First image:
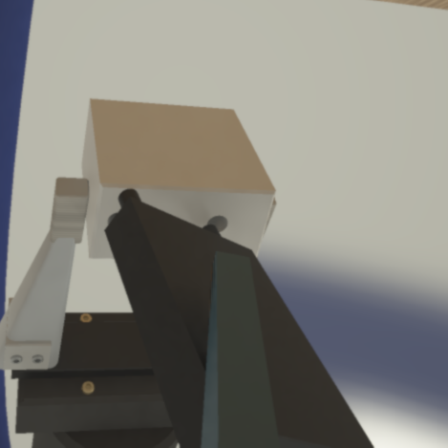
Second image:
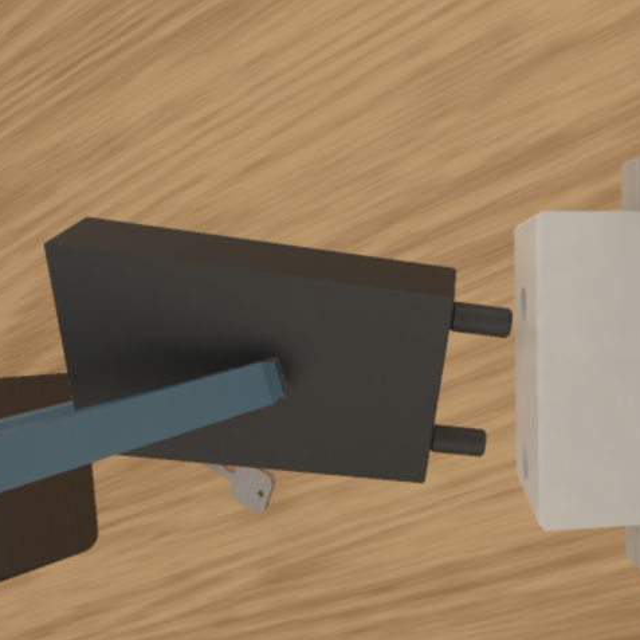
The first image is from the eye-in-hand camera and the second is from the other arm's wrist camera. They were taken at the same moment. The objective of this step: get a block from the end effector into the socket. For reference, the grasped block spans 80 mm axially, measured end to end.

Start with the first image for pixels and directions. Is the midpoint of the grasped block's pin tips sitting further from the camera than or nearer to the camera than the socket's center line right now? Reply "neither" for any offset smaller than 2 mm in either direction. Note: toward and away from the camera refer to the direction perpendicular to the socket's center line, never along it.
Nearer
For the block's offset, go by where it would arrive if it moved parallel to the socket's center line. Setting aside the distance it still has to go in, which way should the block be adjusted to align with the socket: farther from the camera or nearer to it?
Farther
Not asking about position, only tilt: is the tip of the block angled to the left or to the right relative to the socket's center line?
Left
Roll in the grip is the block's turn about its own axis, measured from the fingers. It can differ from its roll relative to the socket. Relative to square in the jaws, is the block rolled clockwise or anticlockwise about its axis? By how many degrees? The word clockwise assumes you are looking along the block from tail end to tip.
Clockwise, 28°
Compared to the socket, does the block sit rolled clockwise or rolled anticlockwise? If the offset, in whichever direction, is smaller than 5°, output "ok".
Clockwise
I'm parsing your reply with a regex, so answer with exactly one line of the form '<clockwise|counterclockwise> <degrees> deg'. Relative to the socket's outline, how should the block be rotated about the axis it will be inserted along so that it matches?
counterclockwise 28 deg
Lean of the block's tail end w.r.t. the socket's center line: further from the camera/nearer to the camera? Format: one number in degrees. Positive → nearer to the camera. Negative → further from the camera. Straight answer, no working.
-3
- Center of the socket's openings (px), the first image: [168, 222]
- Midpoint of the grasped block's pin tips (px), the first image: [169, 214]
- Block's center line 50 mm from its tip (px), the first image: [234, 345]
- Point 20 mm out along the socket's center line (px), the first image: [180, 267]
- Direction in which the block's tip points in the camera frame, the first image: [-0.32, -0.47, 0.82]
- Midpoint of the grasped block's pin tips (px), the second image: [496, 386]
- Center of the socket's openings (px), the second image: [524, 383]
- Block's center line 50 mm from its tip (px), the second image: [246, 357]
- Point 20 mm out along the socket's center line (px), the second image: [421, 386]
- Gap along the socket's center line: 4.7 mm
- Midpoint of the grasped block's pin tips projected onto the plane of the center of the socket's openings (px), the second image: [519, 386]
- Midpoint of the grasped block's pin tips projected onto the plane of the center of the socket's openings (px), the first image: [166, 204]
